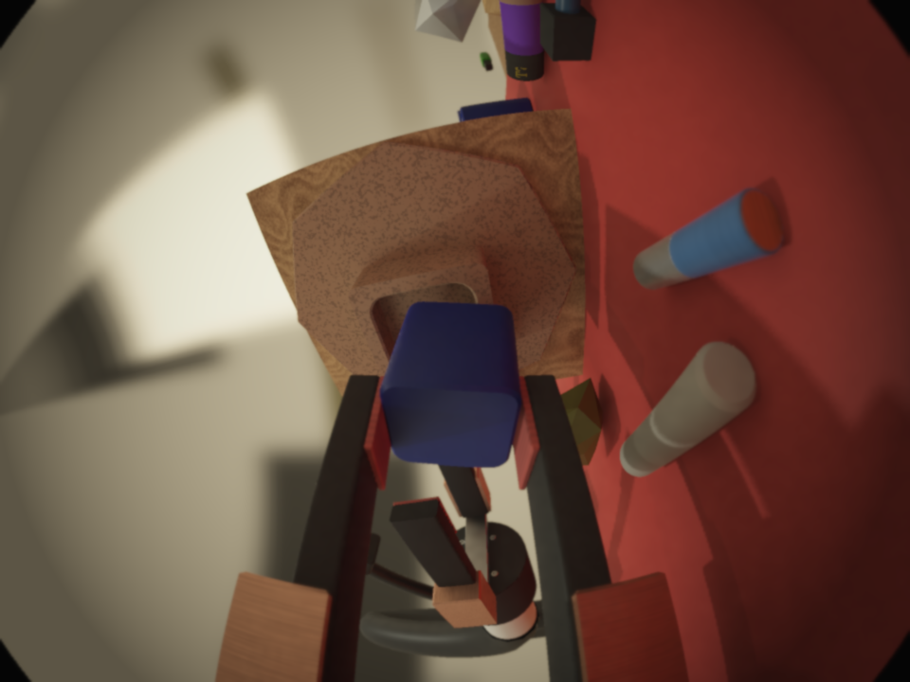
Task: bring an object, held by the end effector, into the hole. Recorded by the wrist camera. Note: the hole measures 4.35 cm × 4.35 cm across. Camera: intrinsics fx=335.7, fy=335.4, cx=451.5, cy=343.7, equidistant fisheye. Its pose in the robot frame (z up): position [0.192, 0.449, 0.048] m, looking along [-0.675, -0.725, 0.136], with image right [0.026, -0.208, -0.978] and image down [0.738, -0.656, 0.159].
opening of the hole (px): x=430, y=334
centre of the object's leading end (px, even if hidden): x=459, y=344
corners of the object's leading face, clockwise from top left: x=410, y=302, x=511, y=306, x=502, y=381, x=416, y=376
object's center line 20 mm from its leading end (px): x=455, y=379
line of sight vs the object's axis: 38 degrees

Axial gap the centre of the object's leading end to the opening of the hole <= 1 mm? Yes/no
no
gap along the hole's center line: 10.9 mm
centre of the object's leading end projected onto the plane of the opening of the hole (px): x=459, y=329

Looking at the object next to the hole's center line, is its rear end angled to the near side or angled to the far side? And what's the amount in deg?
1 degree to the far side

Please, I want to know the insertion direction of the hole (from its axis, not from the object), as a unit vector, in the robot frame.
[-0.98, -0.19, 0.00]

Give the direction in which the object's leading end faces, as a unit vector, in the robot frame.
[-0.98, -0.19, -0.07]

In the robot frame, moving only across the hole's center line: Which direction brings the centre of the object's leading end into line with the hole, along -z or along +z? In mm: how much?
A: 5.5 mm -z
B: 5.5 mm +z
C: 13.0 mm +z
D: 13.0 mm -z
C

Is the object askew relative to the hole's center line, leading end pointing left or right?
right

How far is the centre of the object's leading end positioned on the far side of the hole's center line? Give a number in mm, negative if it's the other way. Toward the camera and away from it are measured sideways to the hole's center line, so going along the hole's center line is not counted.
-3.9

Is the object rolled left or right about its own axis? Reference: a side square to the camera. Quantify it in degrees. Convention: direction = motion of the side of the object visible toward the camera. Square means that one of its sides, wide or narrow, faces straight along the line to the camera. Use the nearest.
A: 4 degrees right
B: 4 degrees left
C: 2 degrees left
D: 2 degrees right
B

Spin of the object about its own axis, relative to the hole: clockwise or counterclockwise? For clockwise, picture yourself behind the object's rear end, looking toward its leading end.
clockwise
